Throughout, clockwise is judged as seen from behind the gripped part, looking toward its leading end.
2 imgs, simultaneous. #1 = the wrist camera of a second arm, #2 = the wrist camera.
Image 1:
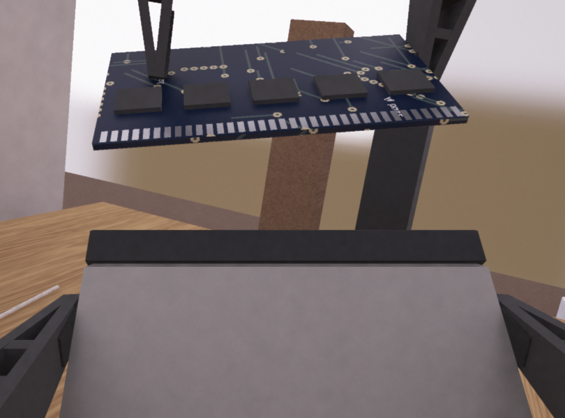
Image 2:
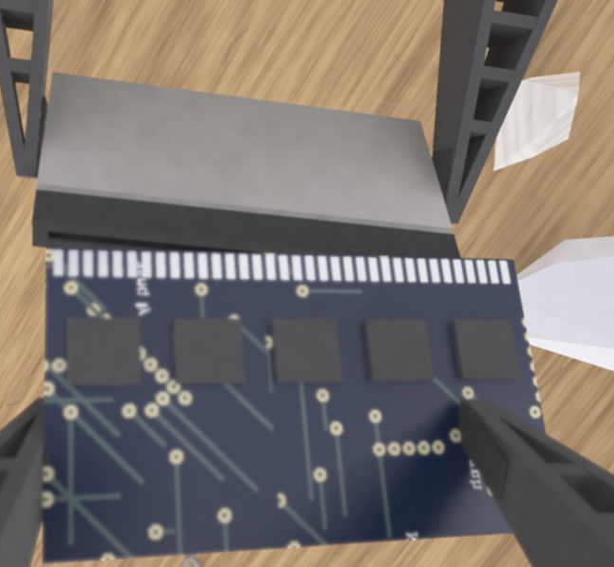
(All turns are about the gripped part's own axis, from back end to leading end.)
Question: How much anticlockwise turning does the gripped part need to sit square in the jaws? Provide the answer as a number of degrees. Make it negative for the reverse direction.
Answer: +12

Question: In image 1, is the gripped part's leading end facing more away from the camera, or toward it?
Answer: toward

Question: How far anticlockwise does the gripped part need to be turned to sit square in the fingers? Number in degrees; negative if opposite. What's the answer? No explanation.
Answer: +12
